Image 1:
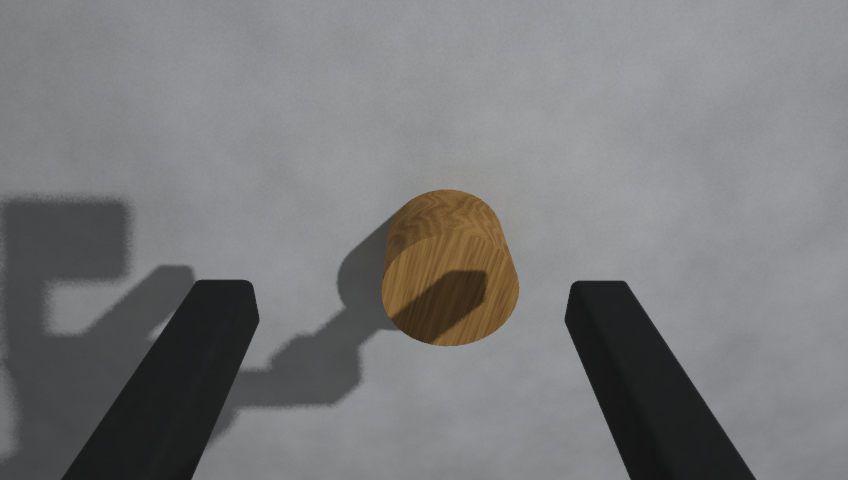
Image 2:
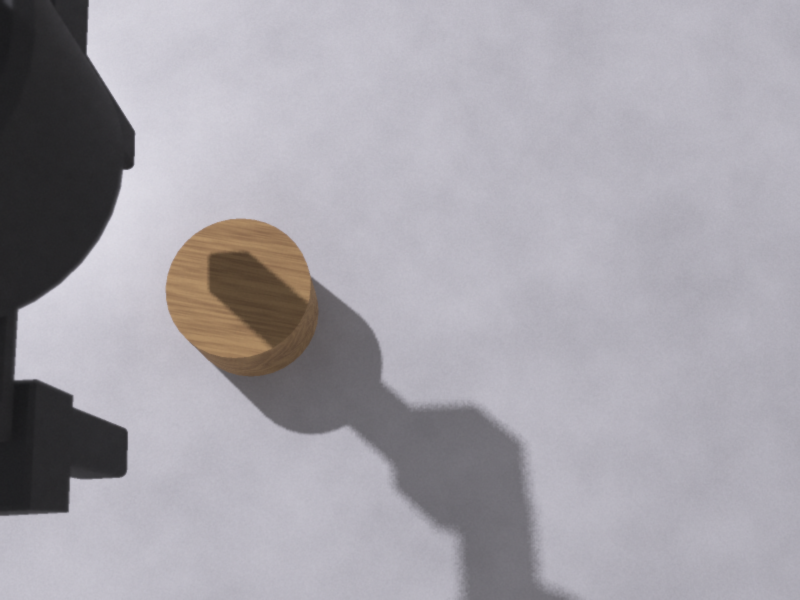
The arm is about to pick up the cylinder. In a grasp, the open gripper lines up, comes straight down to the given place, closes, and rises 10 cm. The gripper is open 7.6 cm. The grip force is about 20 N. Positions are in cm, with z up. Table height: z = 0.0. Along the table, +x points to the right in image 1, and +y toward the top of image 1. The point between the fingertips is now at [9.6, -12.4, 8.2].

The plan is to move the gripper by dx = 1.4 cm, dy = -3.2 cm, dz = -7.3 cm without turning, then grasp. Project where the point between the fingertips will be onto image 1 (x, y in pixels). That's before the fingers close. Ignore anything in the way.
[449, 257]

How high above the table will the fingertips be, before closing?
0.9 cm

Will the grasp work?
Yes.
